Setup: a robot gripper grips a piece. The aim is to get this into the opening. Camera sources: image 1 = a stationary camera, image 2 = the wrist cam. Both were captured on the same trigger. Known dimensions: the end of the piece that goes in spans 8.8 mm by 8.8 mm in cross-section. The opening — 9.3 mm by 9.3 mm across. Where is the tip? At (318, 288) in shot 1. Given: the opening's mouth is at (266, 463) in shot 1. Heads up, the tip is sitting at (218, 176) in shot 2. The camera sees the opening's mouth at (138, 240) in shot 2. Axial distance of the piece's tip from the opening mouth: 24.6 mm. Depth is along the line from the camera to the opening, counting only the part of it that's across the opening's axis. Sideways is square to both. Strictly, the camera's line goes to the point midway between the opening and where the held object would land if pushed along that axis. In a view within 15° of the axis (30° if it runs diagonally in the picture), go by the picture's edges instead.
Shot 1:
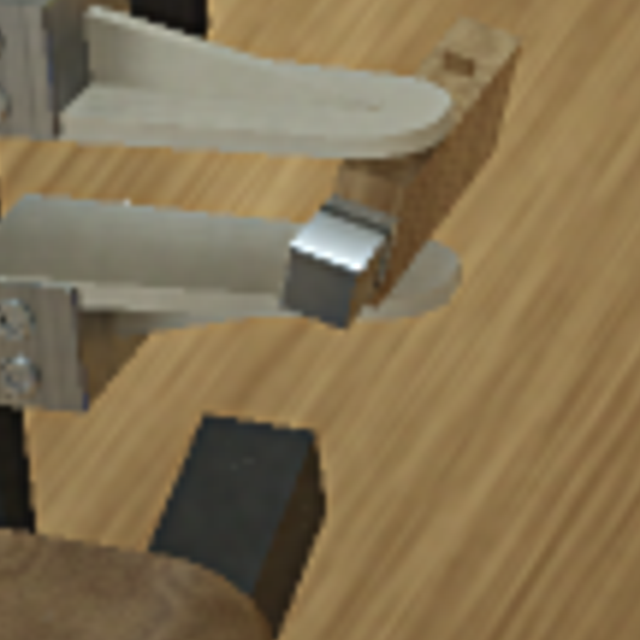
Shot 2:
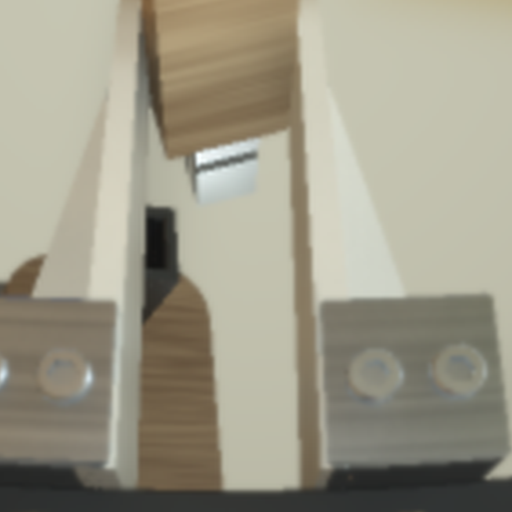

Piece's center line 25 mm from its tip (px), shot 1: (379, 210)
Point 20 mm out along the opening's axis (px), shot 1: (313, 346)
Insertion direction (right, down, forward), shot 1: [-0.22, 0.81, -0.54]
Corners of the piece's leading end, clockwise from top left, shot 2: (184, 159), (237, 146), (253, 192), (199, 206)
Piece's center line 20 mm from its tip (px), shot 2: (218, 103)
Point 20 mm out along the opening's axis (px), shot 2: (176, 185)
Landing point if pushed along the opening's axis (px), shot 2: (168, 244)
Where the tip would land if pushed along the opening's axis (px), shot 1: (260, 432)
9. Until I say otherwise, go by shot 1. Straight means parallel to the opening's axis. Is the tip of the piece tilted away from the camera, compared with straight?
No
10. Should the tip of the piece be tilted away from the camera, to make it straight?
Yes
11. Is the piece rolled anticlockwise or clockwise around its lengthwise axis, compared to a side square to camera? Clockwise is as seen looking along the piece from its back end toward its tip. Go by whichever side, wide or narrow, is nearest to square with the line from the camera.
Clockwise
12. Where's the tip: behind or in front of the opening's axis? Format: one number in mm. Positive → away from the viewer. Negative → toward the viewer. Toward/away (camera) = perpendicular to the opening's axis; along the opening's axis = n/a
-4.8
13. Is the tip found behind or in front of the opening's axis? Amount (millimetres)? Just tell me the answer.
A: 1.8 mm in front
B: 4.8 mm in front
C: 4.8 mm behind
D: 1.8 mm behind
B
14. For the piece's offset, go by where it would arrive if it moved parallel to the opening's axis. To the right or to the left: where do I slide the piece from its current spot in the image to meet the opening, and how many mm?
To the right, 2.0 mm
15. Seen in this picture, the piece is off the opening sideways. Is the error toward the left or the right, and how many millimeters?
Toward the left, 2.0 mm
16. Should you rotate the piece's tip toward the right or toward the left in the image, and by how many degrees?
Toward the right, 8°
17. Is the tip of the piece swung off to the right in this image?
No.
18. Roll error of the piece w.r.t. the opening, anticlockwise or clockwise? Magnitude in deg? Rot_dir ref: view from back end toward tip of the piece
12 degrees anticlockwise
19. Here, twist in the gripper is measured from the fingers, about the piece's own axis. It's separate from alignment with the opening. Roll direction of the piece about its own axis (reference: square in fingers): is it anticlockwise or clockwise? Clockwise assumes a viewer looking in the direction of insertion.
Anticlockwise
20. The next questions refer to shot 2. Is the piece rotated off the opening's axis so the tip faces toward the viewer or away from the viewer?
Away
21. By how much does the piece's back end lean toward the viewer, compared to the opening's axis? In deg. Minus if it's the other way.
11
